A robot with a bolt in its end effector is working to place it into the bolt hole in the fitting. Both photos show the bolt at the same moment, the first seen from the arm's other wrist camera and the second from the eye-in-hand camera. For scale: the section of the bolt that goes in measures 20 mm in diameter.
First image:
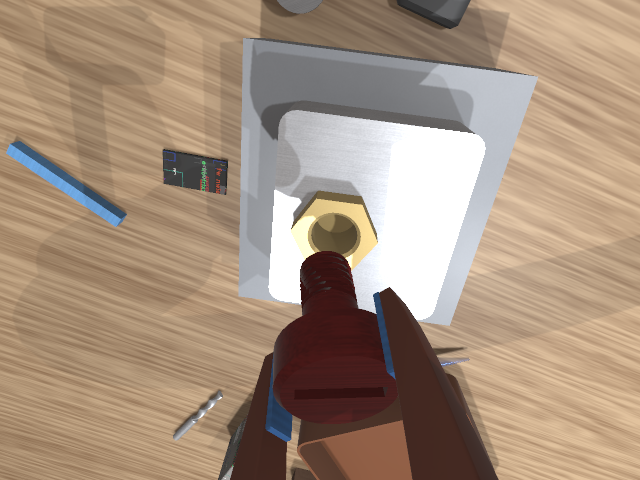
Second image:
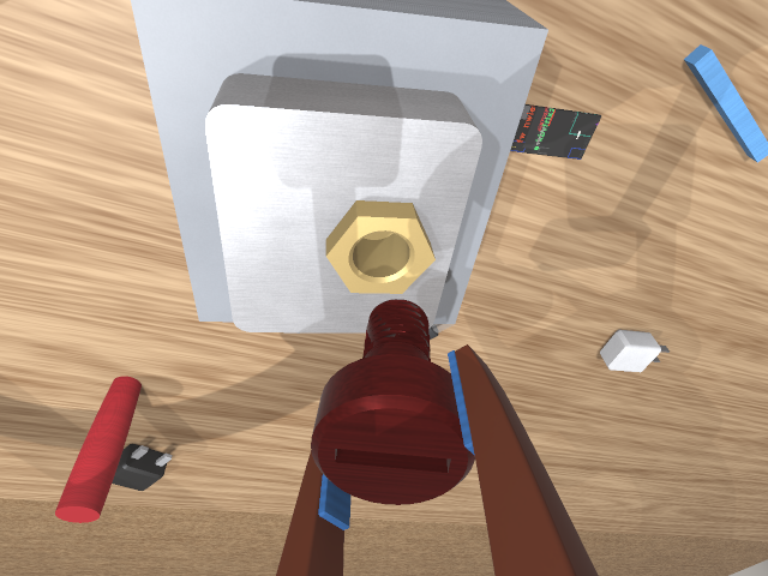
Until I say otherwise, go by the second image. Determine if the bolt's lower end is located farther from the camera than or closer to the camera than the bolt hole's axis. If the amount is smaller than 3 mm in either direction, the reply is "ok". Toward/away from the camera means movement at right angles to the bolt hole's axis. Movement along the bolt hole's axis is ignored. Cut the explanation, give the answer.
ok
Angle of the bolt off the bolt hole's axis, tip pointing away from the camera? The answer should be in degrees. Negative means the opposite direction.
11
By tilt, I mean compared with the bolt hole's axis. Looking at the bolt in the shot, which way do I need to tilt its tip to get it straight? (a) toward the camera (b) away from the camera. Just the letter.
a
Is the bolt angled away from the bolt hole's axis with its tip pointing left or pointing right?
right
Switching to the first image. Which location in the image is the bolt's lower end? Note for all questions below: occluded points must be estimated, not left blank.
(324, 269)
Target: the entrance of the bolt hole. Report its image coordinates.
(334, 237)
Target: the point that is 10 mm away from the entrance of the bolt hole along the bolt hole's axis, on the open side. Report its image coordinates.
(333, 247)
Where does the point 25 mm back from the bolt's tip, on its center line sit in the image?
(331, 318)
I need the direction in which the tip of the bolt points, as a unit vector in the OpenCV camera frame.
[-0.08, -0.60, 0.79]
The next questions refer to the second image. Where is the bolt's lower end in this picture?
(398, 322)
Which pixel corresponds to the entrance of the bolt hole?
(381, 258)
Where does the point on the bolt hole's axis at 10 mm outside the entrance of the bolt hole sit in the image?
(384, 275)
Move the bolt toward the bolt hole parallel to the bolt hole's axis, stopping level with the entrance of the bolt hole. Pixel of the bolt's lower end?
(387, 262)
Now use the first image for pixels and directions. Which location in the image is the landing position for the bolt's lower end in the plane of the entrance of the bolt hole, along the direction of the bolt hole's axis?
(329, 233)
